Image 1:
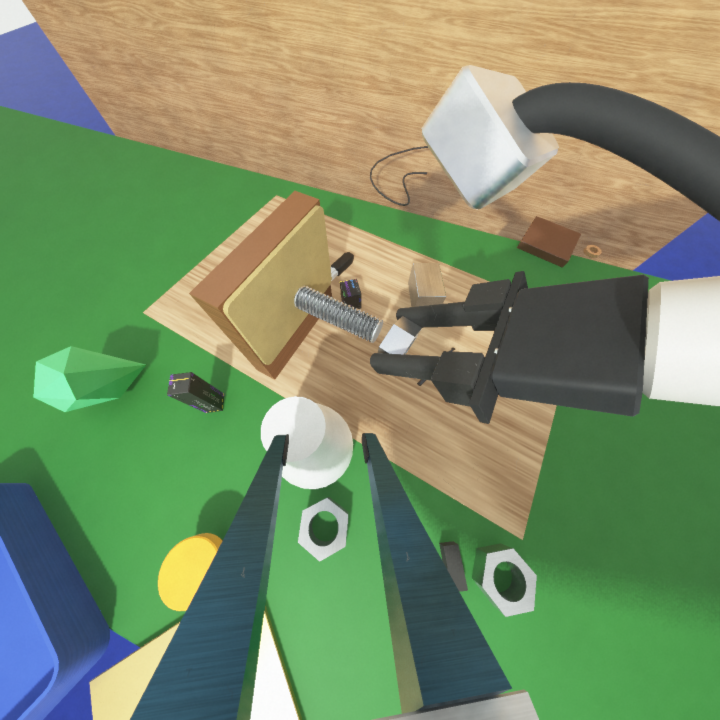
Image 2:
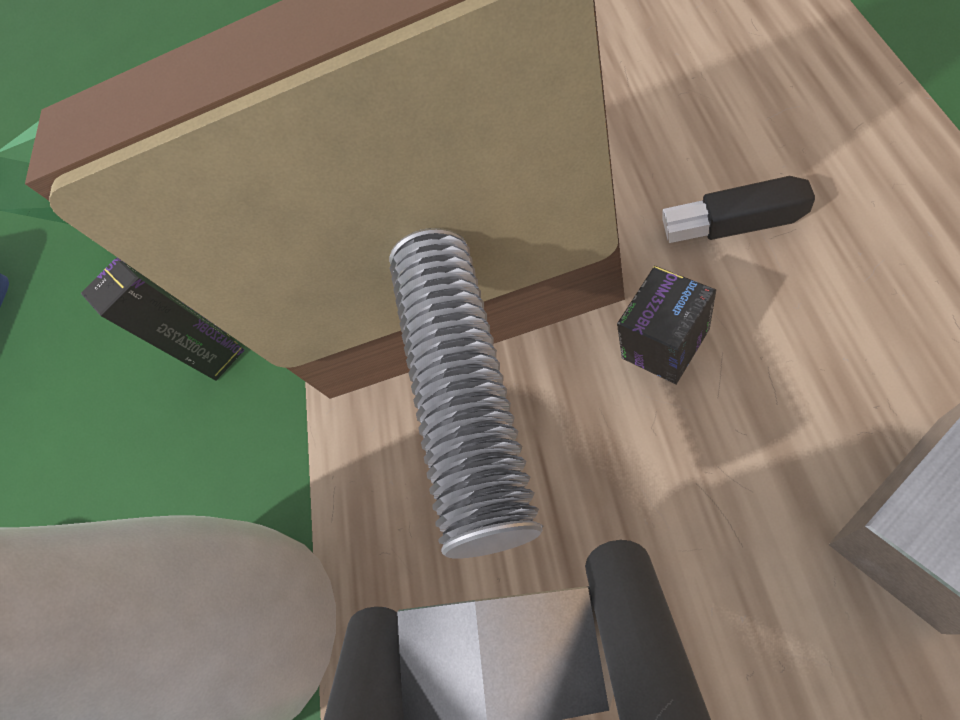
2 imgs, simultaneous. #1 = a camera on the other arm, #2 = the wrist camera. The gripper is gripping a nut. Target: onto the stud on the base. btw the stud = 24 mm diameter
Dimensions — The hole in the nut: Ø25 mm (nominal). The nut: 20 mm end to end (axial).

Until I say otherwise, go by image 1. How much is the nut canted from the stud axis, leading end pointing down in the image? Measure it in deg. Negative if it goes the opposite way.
-8
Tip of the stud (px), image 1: [378, 331]
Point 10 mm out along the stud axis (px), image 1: [387, 336]
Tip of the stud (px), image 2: [493, 544]
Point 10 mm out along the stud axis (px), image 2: [503, 591]
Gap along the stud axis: 11.1 mm
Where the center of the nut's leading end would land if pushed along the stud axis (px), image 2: [490, 544]
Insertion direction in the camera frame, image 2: [-0.21, -0.86, 0.47]
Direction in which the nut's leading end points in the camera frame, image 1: [-0.82, -0.55, 0.17]
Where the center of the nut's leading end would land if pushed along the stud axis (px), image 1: [377, 331]
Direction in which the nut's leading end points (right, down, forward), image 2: [-0.11, -0.91, 0.39]
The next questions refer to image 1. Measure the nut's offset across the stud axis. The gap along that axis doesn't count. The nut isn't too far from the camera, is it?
No, it isn't.
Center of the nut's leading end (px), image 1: [388, 336]
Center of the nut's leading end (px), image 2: [501, 597]
